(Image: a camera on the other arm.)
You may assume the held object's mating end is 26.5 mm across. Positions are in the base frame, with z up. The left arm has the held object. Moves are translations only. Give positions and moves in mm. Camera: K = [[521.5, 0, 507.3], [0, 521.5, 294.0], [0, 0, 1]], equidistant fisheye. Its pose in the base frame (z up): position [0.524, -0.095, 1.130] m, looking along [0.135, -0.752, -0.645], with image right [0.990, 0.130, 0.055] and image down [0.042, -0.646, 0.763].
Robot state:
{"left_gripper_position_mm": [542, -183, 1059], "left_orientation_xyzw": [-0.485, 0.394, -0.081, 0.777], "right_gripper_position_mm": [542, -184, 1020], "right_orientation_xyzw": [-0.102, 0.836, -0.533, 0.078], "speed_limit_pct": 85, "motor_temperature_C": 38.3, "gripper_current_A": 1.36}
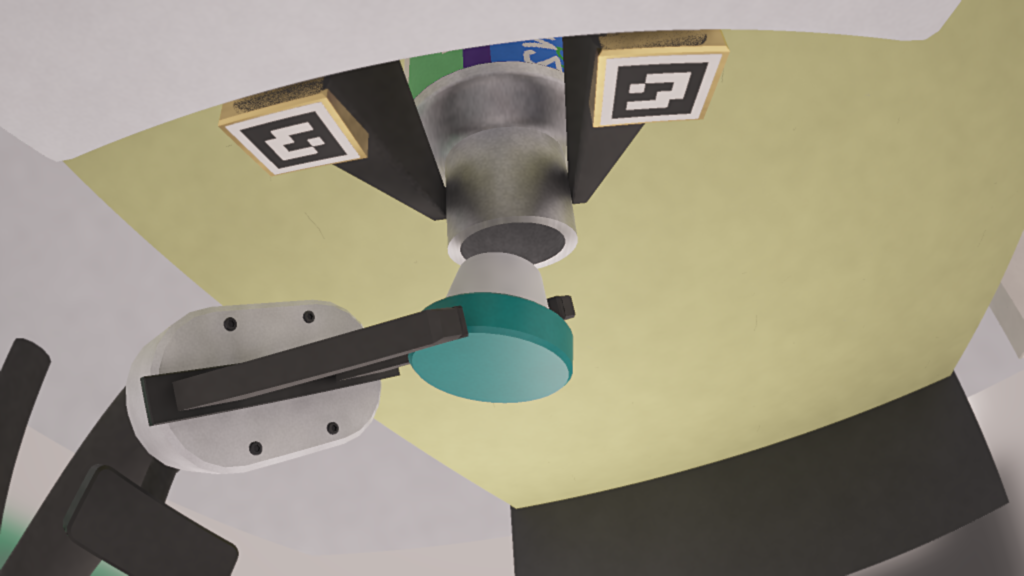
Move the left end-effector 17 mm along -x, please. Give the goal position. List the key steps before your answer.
Now at [542, -183, 1059]
Move by [-17, 0, 0]
x: 542 - 17 = 525
y: -183 + 0 = -183
z: 1059 + 0 = 1059
=> [525, -183, 1059]

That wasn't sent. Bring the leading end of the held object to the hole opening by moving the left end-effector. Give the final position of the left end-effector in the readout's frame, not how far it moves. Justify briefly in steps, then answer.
Now at [542, -183, 1059]
Move by [3, 4, -8]
x: 542 + 3 = 545
y: -183 + 4 = -179
z: 1059 - 8 = 1051
=> [545, -179, 1051]
